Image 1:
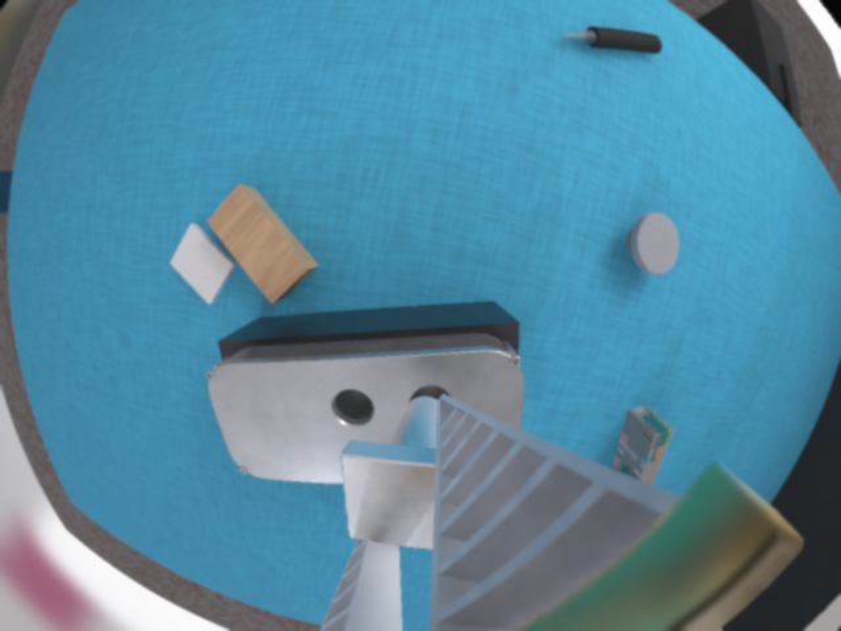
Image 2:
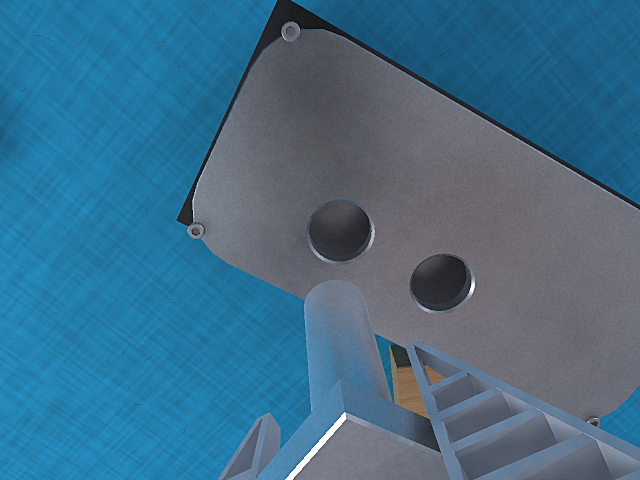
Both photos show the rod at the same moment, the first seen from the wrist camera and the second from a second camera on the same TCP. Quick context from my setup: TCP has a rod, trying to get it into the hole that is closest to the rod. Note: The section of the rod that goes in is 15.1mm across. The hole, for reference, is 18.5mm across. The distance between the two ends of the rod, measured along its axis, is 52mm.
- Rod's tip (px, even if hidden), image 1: (426, 413)
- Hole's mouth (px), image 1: (430, 405)
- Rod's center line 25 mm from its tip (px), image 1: (416, 448)
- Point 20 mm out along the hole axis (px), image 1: (432, 430)
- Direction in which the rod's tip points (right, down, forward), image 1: [0.14, -0.16, 0.98]
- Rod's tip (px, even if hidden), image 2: (333, 301)
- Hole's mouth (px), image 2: (340, 232)
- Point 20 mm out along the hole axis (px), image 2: (345, 255)
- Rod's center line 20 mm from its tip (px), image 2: (343, 355)
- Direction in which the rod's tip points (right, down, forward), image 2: [-0.07, -0.45, 0.89]
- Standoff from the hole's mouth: 24.7 mm
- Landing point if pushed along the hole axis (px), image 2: (330, 266)
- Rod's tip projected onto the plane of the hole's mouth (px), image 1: (424, 384)
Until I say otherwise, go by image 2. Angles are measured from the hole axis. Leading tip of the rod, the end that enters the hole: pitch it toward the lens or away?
Away
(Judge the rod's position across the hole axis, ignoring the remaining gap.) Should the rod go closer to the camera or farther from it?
Closer
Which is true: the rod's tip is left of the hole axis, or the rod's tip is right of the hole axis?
Left
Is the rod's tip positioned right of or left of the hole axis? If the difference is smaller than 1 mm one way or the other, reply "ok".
Left
